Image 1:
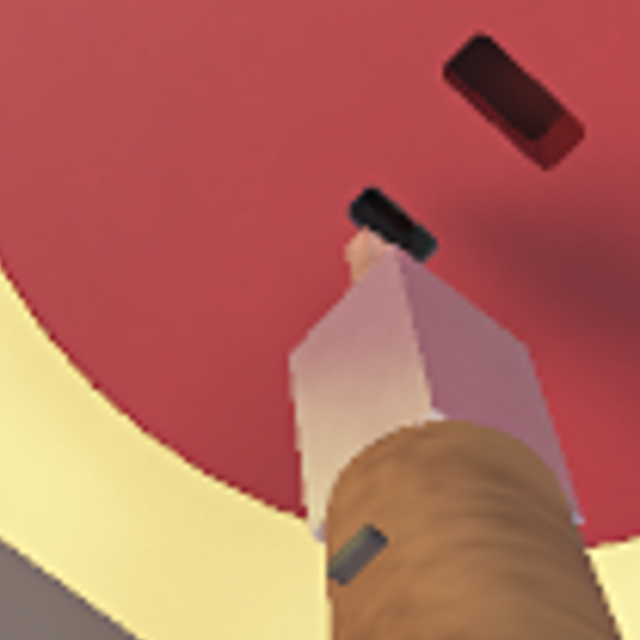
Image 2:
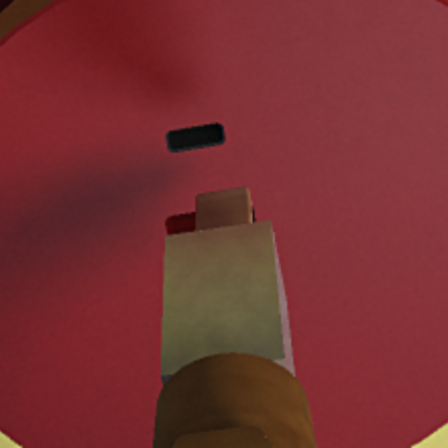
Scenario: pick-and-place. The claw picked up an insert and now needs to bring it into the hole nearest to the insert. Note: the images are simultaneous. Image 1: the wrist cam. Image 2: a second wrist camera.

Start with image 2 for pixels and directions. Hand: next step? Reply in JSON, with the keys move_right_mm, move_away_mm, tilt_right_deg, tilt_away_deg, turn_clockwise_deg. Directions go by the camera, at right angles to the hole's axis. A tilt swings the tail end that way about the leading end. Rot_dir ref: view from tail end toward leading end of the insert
{"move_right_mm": -1.5, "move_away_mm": -0.3, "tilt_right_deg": 4, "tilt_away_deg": 3, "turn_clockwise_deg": 2}
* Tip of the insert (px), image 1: [388, 263]
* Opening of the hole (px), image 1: [392, 229]
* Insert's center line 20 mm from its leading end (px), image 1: [428, 438]
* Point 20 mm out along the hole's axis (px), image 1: [421, 349]
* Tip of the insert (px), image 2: [223, 197]
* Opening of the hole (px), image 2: [195, 137]
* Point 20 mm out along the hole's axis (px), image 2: [217, 265]
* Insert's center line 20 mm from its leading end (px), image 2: [229, 339]
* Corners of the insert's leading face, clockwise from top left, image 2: [195, 193], [248, 185], [251, 201], [198, 209]
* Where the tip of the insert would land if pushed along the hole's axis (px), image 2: [211, 137]
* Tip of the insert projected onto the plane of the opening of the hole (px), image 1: [376, 208]
